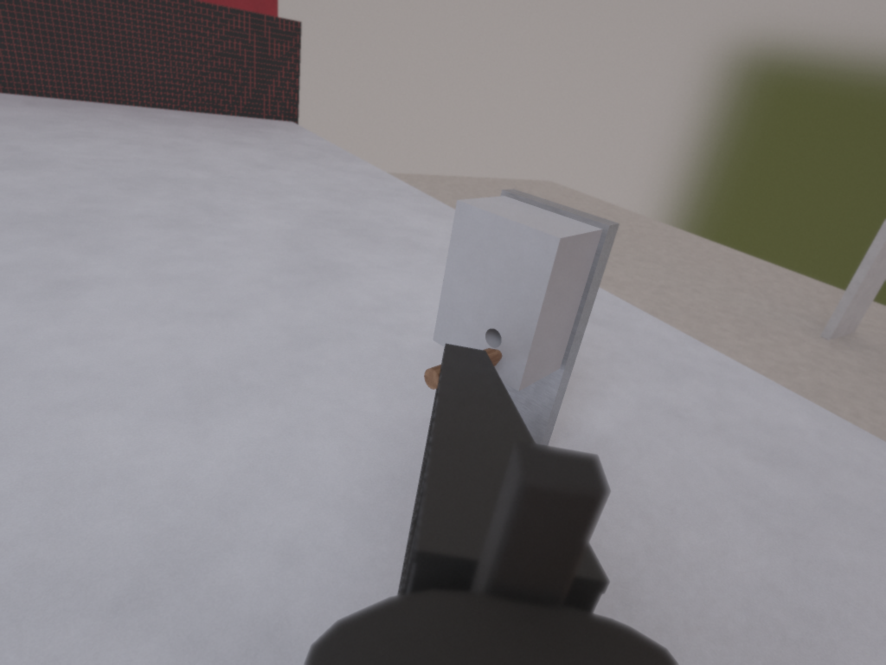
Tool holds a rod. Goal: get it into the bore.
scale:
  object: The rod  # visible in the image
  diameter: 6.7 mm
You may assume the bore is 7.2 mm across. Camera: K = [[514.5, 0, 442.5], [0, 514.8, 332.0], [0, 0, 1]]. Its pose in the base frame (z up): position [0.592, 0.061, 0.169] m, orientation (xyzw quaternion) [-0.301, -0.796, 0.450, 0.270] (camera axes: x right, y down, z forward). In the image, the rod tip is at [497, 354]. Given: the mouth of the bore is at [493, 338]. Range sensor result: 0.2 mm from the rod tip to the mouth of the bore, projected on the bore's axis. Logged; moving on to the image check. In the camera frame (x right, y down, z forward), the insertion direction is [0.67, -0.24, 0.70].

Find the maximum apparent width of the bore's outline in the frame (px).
20
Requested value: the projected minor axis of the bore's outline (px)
15
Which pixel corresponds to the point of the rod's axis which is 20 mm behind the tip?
[459, 368]
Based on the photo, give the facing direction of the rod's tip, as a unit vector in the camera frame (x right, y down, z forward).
[0.70, -0.20, 0.69]
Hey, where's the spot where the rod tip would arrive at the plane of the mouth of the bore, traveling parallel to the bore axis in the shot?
[498, 354]
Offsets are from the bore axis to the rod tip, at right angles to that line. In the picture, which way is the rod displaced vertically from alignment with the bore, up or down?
Down
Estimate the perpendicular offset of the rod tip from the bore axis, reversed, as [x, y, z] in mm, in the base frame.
[0.0, -3.5, 5.0]
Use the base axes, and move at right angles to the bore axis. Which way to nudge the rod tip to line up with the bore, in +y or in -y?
-y
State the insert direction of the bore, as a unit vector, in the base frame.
[-1.00, 0.00, 0.00]
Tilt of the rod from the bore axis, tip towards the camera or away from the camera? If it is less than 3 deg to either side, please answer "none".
none
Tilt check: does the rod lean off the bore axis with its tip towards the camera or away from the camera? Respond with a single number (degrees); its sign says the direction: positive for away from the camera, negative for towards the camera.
-0.7
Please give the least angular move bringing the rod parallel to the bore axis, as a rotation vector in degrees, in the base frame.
[0, 1, 2]
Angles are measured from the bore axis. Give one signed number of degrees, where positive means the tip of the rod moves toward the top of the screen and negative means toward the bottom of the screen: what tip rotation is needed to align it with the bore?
2.7
